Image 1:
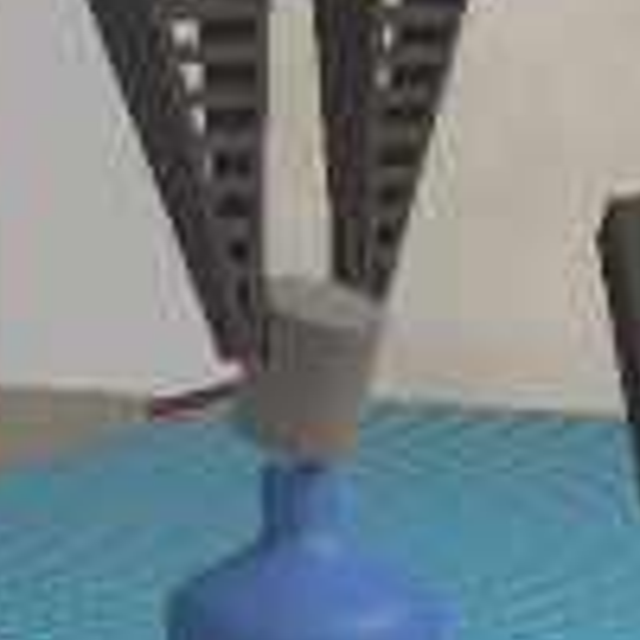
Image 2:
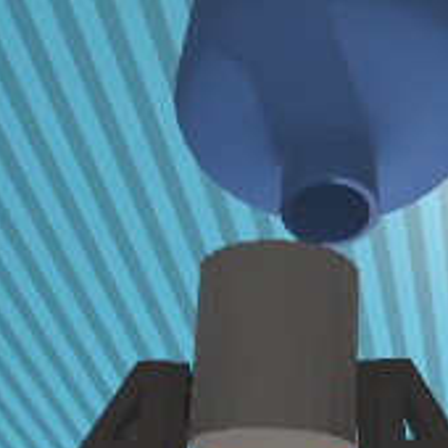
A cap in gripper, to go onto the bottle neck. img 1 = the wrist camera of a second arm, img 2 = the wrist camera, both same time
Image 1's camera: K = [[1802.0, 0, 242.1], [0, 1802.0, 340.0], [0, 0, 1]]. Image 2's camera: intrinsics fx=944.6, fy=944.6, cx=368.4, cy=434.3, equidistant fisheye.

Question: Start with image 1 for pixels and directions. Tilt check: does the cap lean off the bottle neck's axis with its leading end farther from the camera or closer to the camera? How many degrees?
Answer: Farther, 15°
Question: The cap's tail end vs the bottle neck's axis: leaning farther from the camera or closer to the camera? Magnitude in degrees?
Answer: Closer, 15°
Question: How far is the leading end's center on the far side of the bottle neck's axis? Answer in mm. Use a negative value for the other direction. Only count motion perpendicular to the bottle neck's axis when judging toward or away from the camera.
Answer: -7.3
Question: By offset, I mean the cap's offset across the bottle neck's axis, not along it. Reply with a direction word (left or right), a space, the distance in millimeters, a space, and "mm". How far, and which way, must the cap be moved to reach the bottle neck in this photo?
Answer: right 1.1 mm
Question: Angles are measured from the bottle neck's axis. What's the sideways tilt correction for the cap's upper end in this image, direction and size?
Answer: Left, 15°
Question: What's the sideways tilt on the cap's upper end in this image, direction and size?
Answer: Right, 15°
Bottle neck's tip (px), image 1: x=298, y=464
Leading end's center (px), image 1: x=290, y=431
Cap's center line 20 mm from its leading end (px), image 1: x=320, y=316
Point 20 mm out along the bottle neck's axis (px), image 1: x=295, y=342
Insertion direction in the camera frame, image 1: [0.03, 0.99, 0.12]
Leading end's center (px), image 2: x=279, y=272
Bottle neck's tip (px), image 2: x=329, y=213
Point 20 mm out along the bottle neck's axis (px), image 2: x=330, y=333
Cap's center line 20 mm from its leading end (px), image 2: x=273, y=428
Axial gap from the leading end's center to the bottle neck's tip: 6.7 mm
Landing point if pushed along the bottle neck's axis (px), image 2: x=281, y=235
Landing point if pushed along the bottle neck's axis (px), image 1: x=291, y=473
